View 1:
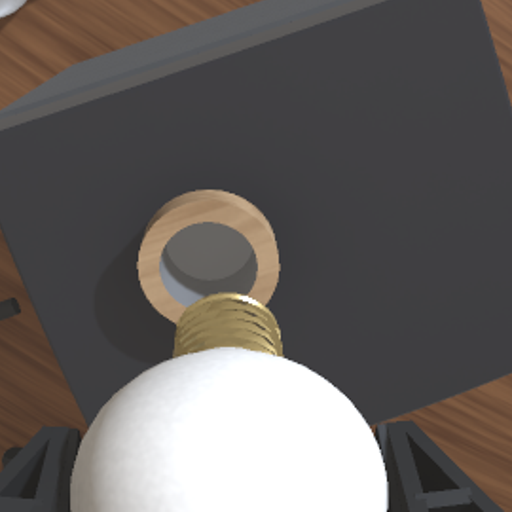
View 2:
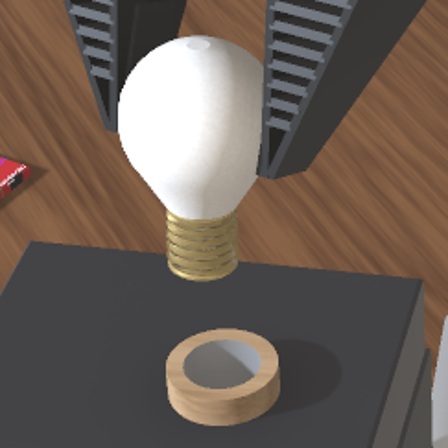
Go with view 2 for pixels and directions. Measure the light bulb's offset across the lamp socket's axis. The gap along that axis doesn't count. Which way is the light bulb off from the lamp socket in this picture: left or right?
left
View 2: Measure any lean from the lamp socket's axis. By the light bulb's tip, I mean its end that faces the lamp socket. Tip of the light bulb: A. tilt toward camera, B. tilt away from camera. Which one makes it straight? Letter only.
B
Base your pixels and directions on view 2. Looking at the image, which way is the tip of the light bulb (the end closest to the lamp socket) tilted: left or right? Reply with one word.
left
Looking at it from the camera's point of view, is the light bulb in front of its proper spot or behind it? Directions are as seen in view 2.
behind
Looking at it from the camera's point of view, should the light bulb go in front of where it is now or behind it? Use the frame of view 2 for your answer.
front
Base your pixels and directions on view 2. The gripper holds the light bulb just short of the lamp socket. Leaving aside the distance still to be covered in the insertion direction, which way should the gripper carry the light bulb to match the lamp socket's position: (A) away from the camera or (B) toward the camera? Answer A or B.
B
